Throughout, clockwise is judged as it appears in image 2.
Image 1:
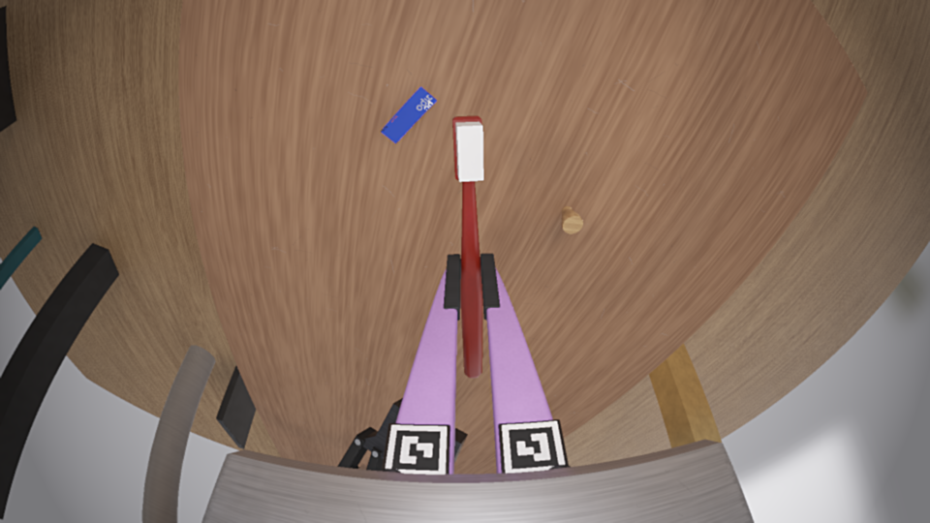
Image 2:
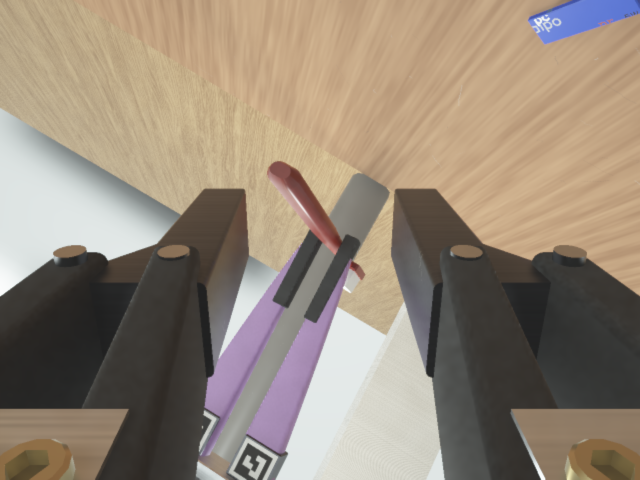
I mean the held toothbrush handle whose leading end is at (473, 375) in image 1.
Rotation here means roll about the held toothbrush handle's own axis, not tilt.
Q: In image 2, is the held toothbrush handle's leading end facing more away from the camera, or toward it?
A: toward
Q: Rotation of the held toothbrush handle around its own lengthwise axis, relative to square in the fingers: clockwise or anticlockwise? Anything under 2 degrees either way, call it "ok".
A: clockwise
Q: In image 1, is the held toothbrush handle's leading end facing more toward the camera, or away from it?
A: away
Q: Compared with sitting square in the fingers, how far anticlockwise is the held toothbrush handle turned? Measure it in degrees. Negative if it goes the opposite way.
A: -6
